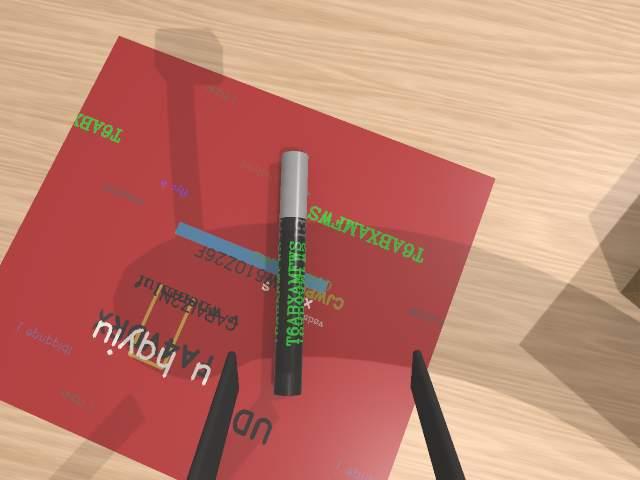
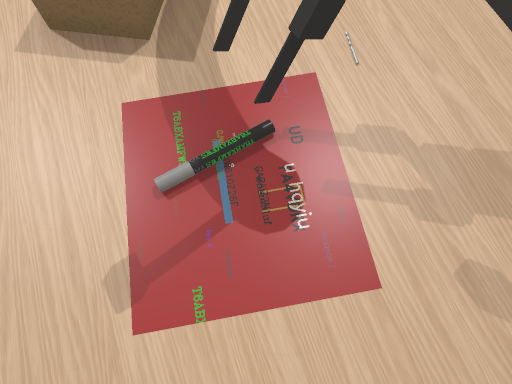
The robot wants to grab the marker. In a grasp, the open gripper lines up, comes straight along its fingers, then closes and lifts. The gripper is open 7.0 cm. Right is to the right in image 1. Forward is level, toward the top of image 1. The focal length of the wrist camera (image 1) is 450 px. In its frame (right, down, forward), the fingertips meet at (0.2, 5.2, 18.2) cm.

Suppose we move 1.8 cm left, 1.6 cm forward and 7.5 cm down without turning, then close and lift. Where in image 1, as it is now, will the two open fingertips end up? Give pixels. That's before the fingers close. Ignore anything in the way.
(231, 324) and (353, 323)

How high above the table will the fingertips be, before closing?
0.9 cm

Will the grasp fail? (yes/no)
no

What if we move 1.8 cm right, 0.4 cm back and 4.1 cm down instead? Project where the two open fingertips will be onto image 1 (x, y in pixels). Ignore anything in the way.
(290, 368) and (432, 367)

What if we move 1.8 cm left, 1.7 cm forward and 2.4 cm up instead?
(177, 330) and (373, 328)
